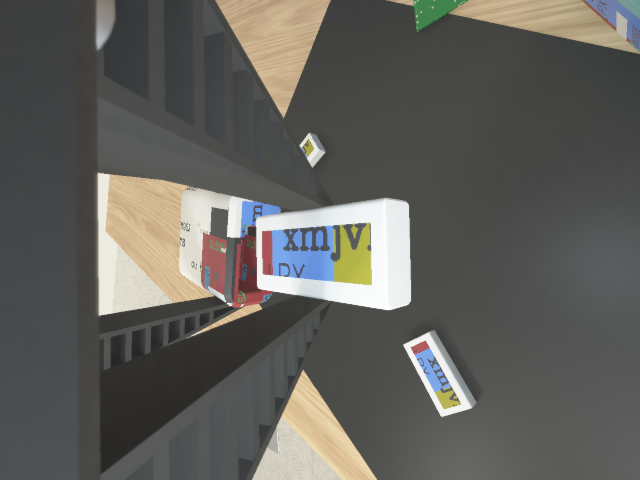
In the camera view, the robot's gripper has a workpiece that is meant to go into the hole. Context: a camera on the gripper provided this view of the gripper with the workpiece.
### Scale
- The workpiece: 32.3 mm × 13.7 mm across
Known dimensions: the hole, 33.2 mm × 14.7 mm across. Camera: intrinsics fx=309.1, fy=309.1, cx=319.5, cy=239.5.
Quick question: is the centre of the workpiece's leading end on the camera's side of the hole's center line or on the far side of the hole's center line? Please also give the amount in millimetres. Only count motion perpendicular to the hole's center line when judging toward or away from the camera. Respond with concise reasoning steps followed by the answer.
Tip at (268, 252), hole at (254, 260)
Gap along the axis ≈ 14.8 mm
Pushed straight in, it lands at (251, 246)
Its miss has a component of 7.0 px towards the camera
Scale that way ≈ 1.73 px/mm
Offset = 7.0 / 1.73 = 4.0 mm
Answer: 4.0 mm to the camera's side
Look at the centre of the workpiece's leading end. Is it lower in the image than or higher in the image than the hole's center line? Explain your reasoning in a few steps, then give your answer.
Tip at (268, 252), hole at (254, 260)
Gap along the axis ≈ 14.8 mm
Pushed straight in, it lands at (251, 246)
Its miss has a component of 12.0 px up in the image
Scale that way ≈ 2.04 px/mm
Offset = 12.0 / 2.04 = 5.9 mm
Answer: higher
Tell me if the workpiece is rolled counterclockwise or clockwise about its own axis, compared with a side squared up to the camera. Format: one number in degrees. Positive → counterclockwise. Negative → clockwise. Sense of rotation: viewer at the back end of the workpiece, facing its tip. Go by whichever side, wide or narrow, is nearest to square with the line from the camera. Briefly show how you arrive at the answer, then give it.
Across its tip, its midline runs from (268, 218) to (269, 286)
Square to the camera, that would run from (269, 218) to (268, 286)
So it's rolled about 2° counterclockwise
Answer: 2
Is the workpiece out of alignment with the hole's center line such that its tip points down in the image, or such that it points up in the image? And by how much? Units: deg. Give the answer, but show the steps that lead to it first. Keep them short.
Tip at (268, 252)
50 mm back along its center line: (353, 252)
If it were straight, that would be at (351, 278)
The difference has a component of 24.8 px up in the image
At about 2.95 px/mm, that's 24.8 / 2.95 = 8.4 mm
Its back end leans asin(8.4 / 50) = 10° that way, so its tip points down in the image
Answer: 10° down
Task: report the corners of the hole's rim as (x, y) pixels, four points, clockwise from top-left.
(243, 226), (269, 227), (264, 290), (238, 294)
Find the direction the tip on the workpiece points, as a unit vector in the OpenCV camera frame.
[-0.69, 0.02, 0.72]
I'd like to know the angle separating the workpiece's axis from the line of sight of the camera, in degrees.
34
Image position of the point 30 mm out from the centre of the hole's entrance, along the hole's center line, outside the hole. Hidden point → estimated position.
(291, 274)
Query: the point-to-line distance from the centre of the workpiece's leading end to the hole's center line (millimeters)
7.1
